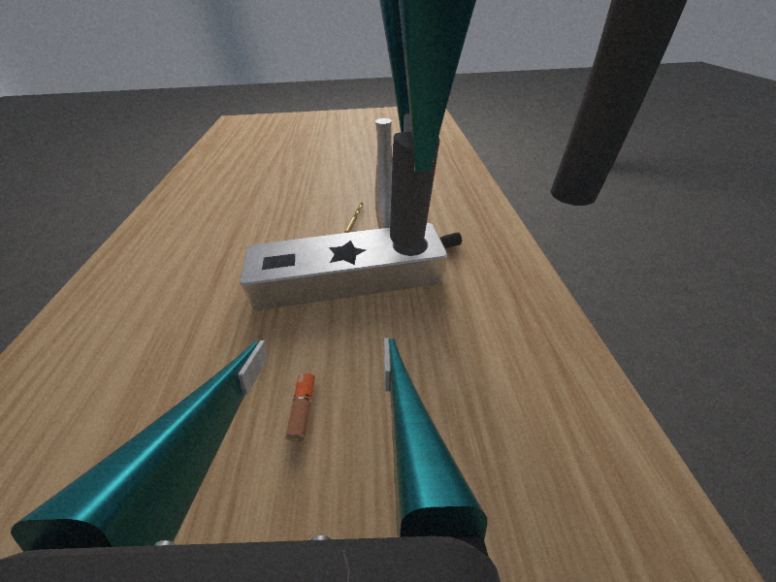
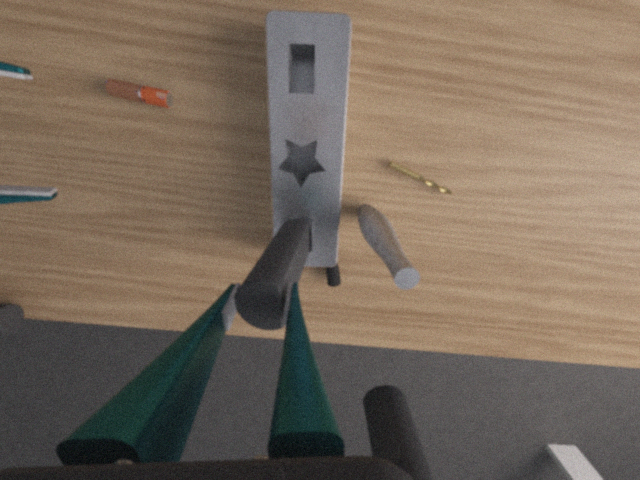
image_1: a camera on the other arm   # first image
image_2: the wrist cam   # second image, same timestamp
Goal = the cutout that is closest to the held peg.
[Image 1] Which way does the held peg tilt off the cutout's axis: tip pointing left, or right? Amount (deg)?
3° left

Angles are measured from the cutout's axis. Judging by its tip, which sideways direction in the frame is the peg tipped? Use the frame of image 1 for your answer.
Left

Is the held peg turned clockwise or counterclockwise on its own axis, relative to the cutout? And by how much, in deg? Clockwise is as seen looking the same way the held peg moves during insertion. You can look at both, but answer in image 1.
2° counterclockwise

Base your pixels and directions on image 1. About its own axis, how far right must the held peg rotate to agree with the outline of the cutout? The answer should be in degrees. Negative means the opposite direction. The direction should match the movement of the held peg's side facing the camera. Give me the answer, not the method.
-2

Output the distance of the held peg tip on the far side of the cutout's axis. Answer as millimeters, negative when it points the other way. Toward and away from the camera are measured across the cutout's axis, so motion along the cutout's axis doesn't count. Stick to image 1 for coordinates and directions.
-3.2

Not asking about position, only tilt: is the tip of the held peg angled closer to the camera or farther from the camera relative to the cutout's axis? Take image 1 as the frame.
farther

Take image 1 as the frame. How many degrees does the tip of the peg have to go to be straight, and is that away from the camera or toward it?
7°, toward the camera

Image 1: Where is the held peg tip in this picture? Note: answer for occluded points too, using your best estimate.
(407, 236)

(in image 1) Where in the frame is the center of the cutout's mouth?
(410, 244)

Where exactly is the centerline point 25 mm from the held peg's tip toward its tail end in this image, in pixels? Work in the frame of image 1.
(408, 217)

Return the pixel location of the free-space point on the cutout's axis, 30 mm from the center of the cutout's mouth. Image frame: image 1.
(411, 220)

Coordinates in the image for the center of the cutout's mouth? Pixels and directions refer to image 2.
(300, 235)

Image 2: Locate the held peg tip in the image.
(298, 236)

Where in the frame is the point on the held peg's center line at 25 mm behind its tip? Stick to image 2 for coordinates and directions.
(292, 248)

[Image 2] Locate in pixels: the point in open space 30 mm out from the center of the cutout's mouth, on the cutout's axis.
(299, 248)

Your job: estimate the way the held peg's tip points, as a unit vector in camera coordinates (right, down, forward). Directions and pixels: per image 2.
[0.11, -0.40, 0.91]

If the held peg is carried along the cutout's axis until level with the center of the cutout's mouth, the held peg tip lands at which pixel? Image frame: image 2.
(298, 231)

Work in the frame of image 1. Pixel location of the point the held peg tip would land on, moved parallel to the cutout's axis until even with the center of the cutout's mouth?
(406, 246)
